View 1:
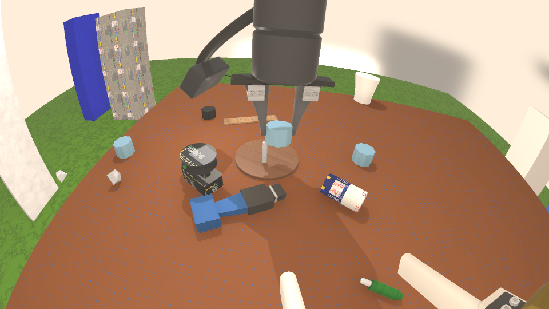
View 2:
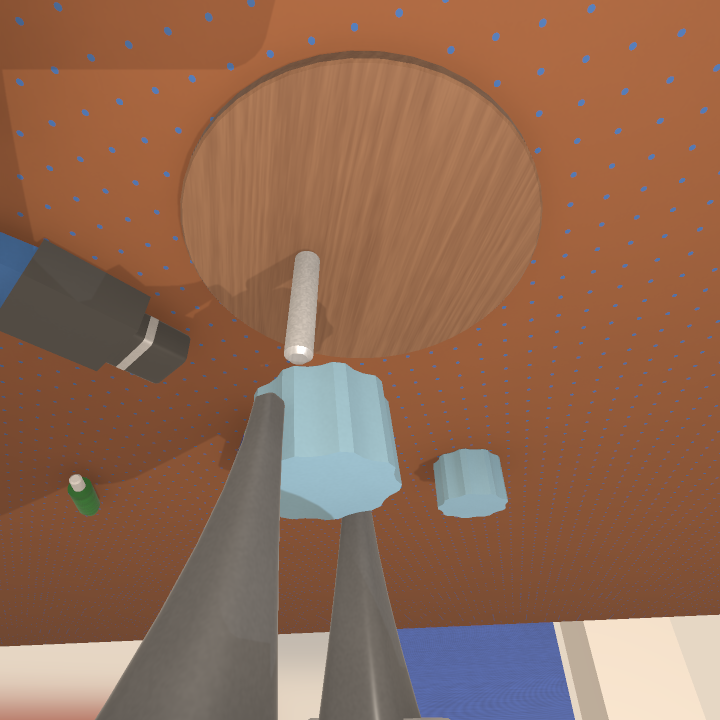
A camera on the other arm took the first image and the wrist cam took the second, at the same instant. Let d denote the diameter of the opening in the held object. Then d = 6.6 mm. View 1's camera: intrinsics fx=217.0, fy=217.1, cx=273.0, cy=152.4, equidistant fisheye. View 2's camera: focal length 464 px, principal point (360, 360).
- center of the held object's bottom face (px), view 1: (278, 141)
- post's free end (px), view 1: (265, 141)
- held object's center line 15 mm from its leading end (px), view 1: (278, 130)
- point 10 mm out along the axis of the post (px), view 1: (265, 134)
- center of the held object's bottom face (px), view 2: (321, 404)
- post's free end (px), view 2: (298, 359)
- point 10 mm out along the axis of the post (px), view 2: (294, 398)
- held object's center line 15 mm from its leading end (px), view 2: (324, 460)
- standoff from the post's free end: 1.8 mm
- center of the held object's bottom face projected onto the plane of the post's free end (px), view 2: (321, 397)
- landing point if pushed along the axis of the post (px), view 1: (278, 142)
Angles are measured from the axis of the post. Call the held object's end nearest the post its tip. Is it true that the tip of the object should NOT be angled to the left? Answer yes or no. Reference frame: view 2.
yes
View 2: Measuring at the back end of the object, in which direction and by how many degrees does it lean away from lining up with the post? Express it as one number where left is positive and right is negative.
-4.8°
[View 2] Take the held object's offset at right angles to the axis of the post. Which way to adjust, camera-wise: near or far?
Near.
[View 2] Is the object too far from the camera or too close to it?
Too far from the camera, by 14.7 mm.
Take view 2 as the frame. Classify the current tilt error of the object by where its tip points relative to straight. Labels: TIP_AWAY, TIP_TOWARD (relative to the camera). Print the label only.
TIP_AWAY
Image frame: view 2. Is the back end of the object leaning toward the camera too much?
Yes
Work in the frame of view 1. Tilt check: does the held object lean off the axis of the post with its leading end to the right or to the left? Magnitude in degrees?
right, 1.3°
